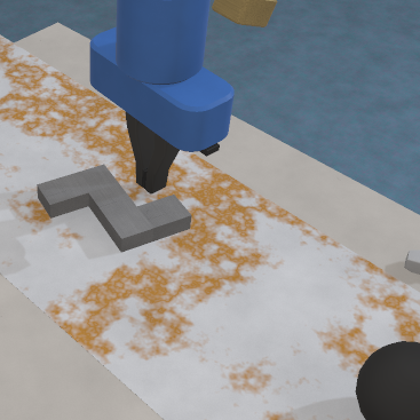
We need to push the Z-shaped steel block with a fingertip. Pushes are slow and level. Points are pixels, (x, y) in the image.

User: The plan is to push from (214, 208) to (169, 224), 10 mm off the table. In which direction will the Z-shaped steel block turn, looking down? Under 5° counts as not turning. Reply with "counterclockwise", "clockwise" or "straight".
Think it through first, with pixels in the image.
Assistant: In the image, it goes mostly left.
The center of mass is at (112, 206).
The push's line passes below the center of mass.
Pushing left, below the center of mass, turns it clockwise.
Answer: clockwise
